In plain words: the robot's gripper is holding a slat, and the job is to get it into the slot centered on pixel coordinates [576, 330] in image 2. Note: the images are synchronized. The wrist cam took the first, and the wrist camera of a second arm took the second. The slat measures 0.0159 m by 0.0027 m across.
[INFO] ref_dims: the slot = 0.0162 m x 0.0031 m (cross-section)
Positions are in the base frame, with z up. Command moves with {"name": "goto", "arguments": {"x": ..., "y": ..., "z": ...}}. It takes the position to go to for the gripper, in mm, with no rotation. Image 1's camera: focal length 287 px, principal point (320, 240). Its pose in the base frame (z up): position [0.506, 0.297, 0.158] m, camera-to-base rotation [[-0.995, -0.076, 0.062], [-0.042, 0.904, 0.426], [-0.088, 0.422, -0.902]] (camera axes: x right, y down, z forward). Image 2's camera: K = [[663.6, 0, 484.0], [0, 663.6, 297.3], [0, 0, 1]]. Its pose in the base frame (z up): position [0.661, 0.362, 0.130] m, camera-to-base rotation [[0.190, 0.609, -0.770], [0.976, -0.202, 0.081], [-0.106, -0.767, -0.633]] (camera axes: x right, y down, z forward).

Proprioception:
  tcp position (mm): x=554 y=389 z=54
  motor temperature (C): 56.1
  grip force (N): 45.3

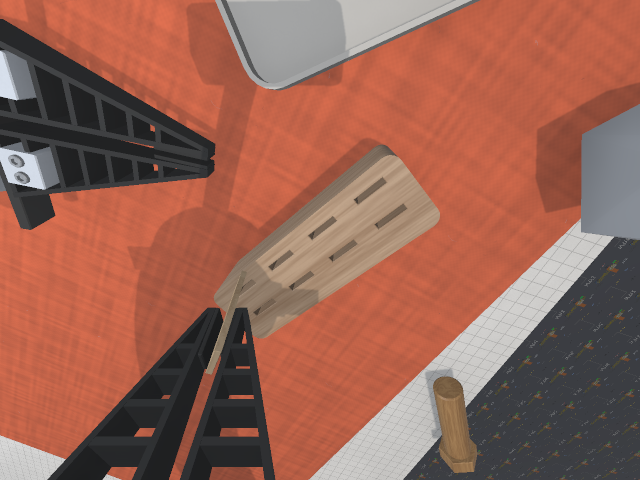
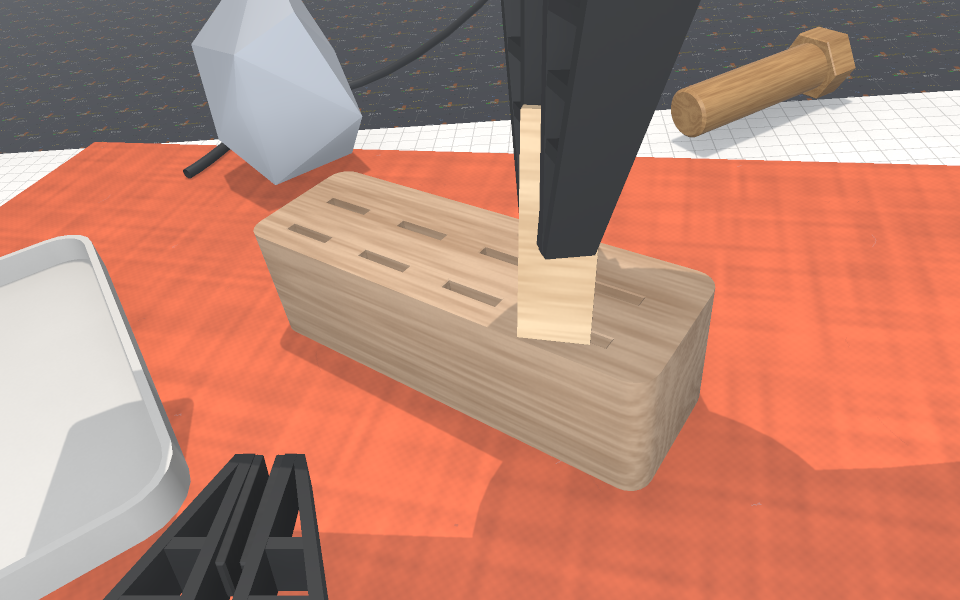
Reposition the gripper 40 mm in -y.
{"name": "goto", "arguments": {"x": 554, "y": 349, "z": 54}}

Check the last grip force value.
45.3 N

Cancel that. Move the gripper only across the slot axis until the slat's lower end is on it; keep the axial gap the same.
{"name": "goto", "arguments": {"x": 552, "y": 395, "z": 54}}
